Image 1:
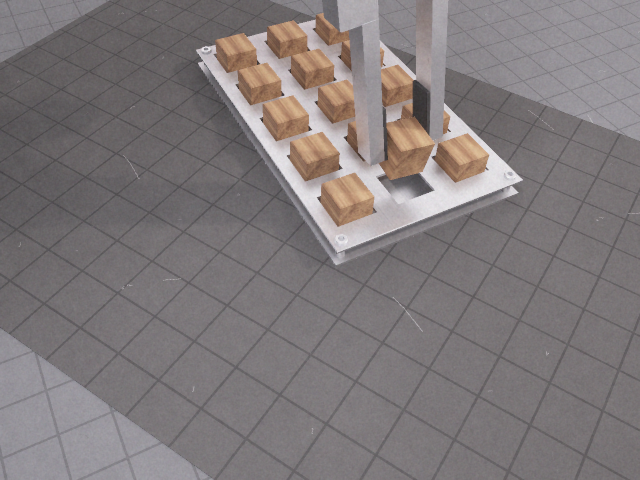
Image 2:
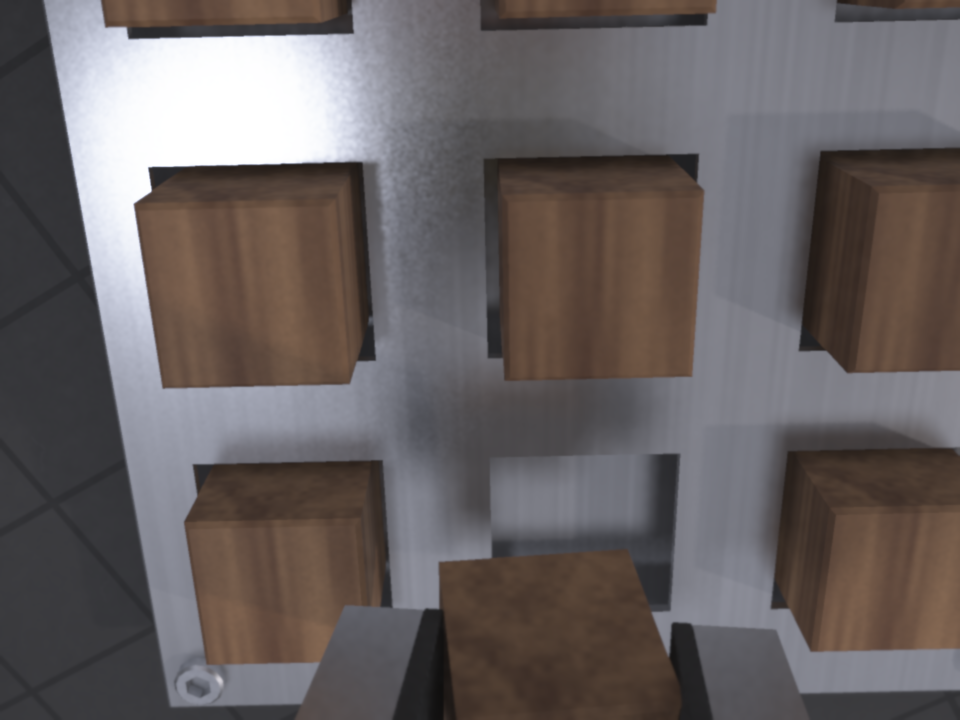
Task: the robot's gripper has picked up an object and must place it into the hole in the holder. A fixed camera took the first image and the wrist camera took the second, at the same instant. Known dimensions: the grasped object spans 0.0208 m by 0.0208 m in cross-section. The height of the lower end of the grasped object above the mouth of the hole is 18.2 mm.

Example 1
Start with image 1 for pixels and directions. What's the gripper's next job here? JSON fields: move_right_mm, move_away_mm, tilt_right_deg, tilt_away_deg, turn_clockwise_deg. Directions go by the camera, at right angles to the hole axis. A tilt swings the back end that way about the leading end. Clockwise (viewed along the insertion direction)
{"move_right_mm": 6.5, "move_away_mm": 4.7, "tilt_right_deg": -9, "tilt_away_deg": 1, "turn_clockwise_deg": -1}
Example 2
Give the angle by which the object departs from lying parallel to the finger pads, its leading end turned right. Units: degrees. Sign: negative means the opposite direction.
-12
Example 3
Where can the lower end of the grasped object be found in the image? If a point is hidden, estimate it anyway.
(396, 163)
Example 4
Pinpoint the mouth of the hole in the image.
(405, 183)
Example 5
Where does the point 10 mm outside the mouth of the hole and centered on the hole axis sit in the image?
(407, 170)
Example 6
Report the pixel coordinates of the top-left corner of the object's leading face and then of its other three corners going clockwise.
(372, 154), (402, 147), (420, 172), (390, 179)
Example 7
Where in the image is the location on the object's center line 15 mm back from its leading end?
(404, 143)
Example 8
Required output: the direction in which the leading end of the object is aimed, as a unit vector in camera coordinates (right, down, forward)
[-0.18, 0.60, 0.78]
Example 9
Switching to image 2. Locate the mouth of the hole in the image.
(583, 537)
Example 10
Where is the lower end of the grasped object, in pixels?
(529, 622)
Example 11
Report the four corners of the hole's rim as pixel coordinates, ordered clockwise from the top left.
(489, 457), (680, 453), (670, 611), (492, 615)
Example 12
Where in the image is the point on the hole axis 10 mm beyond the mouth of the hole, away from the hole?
(591, 581)
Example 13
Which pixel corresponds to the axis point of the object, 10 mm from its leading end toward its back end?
(544, 690)
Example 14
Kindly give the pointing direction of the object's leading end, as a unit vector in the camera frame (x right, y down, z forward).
[-0.11, -0.48, 0.87]
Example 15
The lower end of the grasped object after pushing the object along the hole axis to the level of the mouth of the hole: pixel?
(522, 535)
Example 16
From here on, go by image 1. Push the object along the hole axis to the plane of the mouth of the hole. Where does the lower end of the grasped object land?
(392, 187)
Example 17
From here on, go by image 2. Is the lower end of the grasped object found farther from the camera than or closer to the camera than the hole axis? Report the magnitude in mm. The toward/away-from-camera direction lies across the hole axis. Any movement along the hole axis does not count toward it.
1.4 mm closer
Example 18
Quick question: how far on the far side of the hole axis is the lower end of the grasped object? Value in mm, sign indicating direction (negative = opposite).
-1.4
